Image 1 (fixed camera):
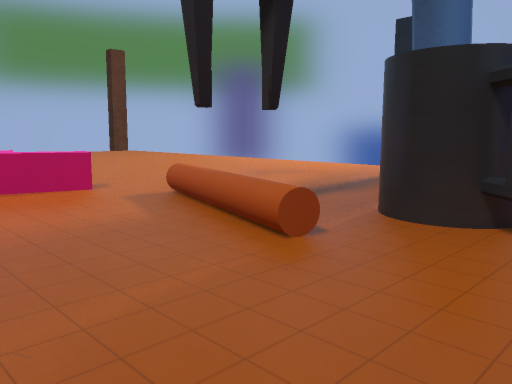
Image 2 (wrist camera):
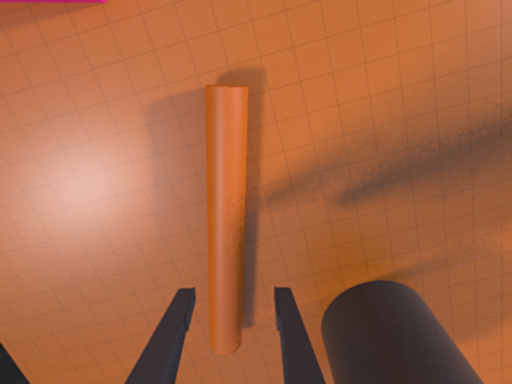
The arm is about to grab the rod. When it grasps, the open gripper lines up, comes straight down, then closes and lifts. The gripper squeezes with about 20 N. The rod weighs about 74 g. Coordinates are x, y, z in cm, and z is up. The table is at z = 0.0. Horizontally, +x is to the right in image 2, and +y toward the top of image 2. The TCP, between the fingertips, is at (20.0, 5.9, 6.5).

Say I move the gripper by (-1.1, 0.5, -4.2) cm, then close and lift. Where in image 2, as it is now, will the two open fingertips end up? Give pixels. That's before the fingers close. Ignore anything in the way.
(188, 243) and (252, 243)

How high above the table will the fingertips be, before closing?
2.3 cm

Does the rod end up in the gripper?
No.
